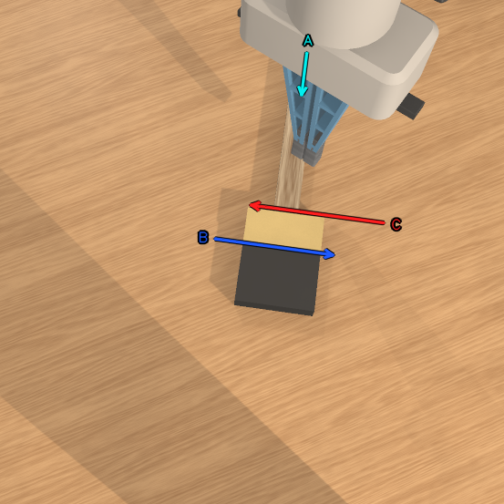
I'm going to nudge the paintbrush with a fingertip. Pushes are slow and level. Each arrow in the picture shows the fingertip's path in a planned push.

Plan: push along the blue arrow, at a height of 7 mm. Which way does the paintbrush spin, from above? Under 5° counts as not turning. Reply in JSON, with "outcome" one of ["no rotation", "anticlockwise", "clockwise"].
{"outcome": "anticlockwise"}
